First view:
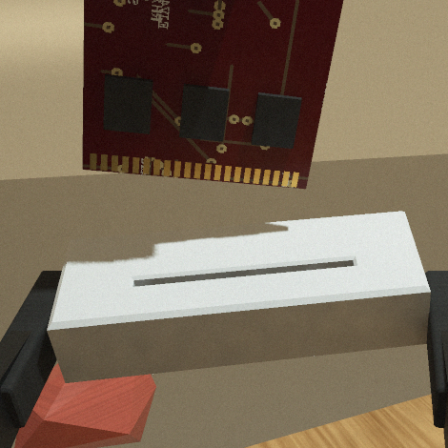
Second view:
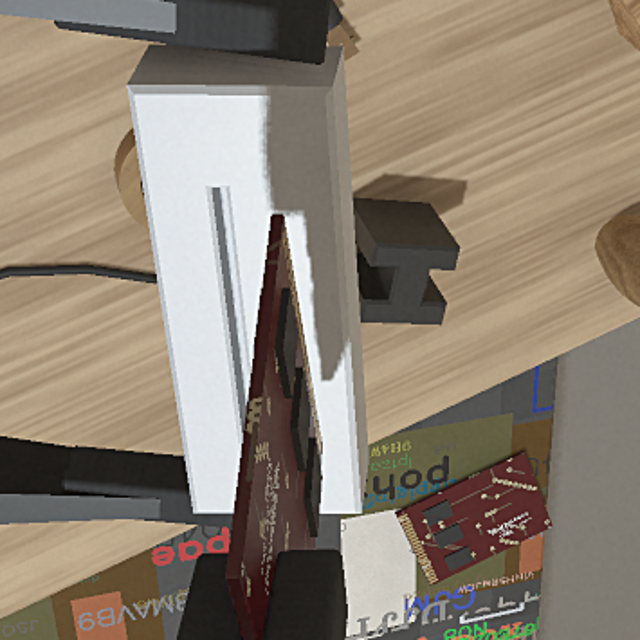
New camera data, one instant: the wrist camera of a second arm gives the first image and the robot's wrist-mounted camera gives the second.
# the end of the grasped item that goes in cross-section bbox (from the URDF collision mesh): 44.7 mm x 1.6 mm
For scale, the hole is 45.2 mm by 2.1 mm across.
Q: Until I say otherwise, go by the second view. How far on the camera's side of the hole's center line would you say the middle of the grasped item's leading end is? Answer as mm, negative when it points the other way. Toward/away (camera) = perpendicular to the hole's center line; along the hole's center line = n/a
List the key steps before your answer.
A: The second view: leading end at [299, 338], hole at [234, 326]
The first view: leading end at [198, 178], hole at [245, 270]
Let g be the gap along the axis, d the offset away from the second view's camera, and s the offset to the right in the second view
s ≈ 9.3 mm
In the second view it looks -0.9 mm out along the axis: 0.55 g + 0.84 d - 0.03 s = -0.9
In the first view it looks 20.1 mm out along the axis: 0.77 g - 0.22 d + 0.6 s = 20.1
Solving: g = 15.7 mm, d = -11.0 mm
Answer: 11.0

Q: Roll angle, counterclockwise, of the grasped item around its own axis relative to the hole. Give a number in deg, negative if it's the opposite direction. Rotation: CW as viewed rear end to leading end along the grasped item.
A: 1

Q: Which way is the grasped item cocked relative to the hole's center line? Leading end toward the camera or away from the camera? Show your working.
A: If it were straight, the grasped item would be seen about 33° from end-on
It's seen about 45° from end-on
Its rear end leans 45 - 33 = 12° away from the camera, so its leading end points toward the camera
Answer: toward

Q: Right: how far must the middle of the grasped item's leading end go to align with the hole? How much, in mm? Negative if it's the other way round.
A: -9.3

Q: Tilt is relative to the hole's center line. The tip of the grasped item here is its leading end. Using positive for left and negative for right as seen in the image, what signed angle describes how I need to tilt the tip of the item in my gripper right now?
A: -5°

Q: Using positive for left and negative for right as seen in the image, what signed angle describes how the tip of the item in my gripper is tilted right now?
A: 5°
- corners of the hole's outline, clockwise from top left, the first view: [133, 278], [352, 257], [354, 263], [132, 284]
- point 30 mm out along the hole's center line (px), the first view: [230, 145]
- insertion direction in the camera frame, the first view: [-0.01, 0.79, 0.61]
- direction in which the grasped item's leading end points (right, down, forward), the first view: [-0.21, 0.81, 0.54]
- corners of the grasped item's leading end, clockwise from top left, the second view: [271, 214], [284, 214], [322, 443], [312, 443]
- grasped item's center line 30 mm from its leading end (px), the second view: [282, 507]
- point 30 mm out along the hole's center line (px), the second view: [199, 444]
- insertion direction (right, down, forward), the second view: [-0.01, -0.58, 0.81]
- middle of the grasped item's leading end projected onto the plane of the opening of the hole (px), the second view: [312, 281]
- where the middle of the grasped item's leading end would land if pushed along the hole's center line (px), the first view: [207, 238]

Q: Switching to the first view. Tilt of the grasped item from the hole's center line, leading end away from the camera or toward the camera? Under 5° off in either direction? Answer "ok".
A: ok
